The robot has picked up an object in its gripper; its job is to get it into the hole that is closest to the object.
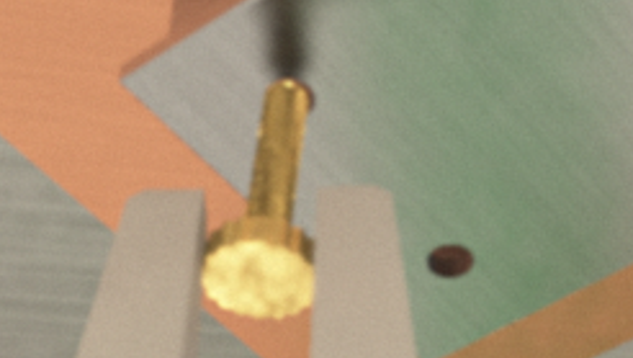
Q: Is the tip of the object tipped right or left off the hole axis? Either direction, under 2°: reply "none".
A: right

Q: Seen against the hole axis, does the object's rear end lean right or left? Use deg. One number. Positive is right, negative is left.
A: -4

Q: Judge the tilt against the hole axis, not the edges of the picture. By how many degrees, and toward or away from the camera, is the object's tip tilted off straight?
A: 6 degrees, toward the camera.

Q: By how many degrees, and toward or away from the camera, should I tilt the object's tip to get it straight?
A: 6 degrees, away from the camera.

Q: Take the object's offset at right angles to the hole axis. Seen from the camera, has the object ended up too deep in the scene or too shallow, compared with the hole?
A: Too shallow

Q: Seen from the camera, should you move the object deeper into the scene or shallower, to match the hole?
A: Deeper
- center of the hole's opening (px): (289, 99)
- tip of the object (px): (286, 97)
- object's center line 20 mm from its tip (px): (261, 271)
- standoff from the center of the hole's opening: 2.4 mm
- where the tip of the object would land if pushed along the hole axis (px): (287, 80)
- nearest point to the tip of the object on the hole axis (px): (288, 116)
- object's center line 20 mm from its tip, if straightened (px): (278, 256)
